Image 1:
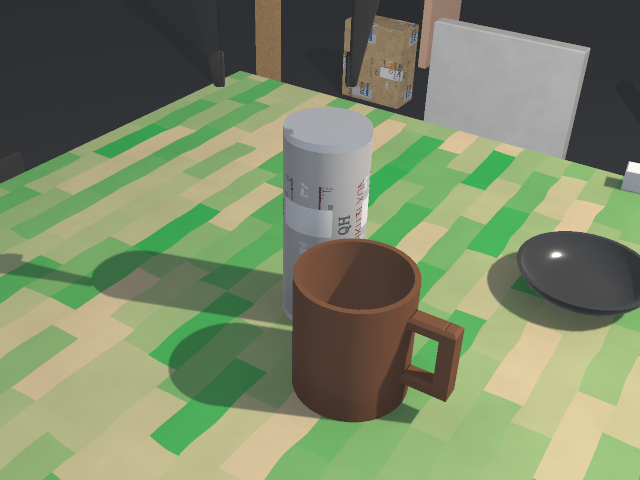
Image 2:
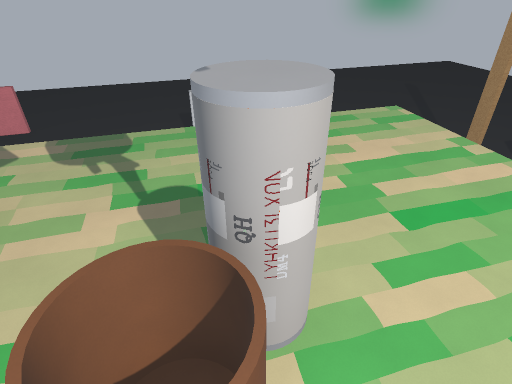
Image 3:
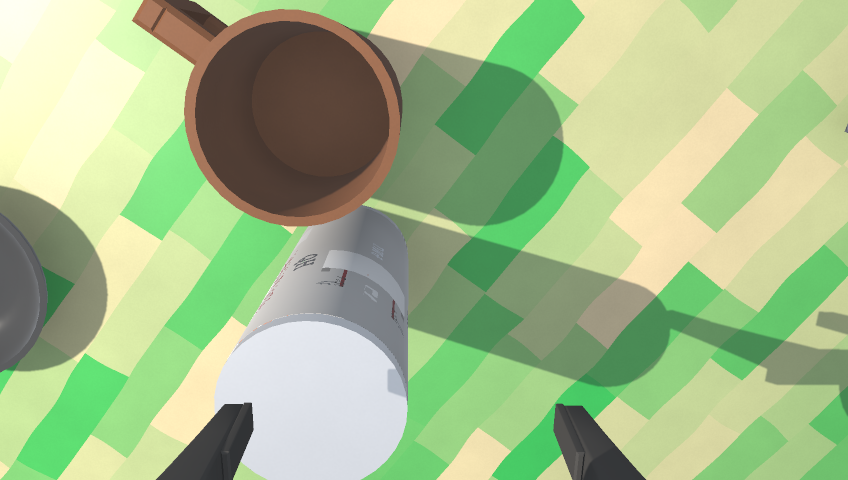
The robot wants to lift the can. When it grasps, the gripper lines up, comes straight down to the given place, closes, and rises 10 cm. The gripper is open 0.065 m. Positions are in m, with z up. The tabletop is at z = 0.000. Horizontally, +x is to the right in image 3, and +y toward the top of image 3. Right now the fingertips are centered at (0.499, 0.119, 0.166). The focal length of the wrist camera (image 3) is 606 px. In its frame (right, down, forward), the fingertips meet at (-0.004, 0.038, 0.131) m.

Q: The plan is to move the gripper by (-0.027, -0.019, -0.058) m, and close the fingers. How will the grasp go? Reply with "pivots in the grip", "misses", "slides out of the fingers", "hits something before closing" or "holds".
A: holds

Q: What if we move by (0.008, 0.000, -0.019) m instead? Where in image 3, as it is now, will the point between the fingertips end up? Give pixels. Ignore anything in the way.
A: (438, 371)

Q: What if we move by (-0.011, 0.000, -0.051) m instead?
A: (368, 319)

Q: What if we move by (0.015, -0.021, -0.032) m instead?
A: (460, 416)

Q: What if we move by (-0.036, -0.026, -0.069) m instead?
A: (300, 369)

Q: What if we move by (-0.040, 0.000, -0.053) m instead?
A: (271, 317)

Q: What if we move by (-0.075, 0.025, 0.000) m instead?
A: (32, 312)

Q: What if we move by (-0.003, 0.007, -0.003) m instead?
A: (391, 380)
